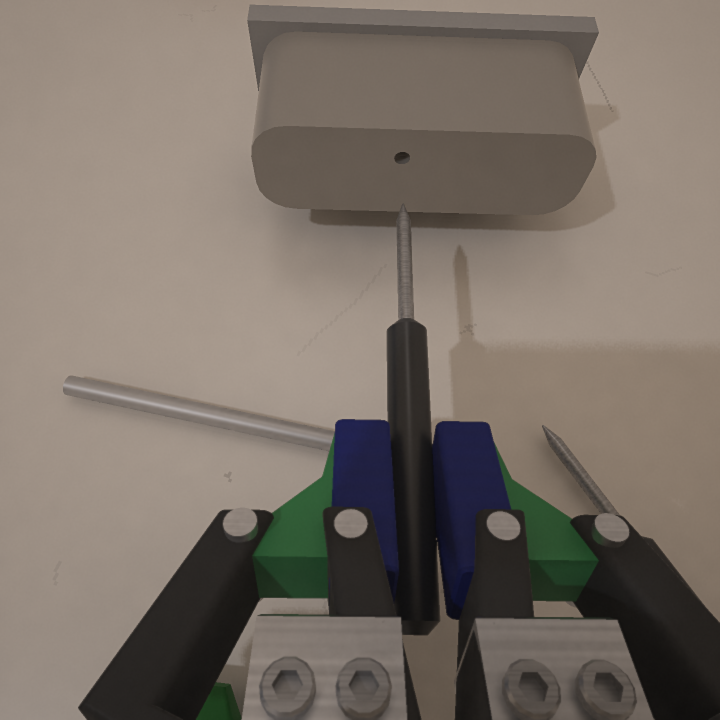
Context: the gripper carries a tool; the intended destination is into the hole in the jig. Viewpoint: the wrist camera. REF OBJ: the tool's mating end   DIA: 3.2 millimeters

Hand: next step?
It's lined up and straight, so guide it straight in.
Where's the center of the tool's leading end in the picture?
(403, 204)
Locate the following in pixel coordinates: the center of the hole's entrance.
(402, 158)
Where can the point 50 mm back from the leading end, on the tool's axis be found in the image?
(409, 418)
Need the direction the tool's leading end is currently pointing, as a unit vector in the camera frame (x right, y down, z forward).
[0.01, -0.90, 0.43]
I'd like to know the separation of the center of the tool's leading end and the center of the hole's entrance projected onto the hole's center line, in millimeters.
13.8 mm
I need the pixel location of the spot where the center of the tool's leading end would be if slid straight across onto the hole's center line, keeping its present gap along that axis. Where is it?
(403, 204)
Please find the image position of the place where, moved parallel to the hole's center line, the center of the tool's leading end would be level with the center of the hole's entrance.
(401, 158)
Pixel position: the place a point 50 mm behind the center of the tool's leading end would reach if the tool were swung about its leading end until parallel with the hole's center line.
(409, 418)
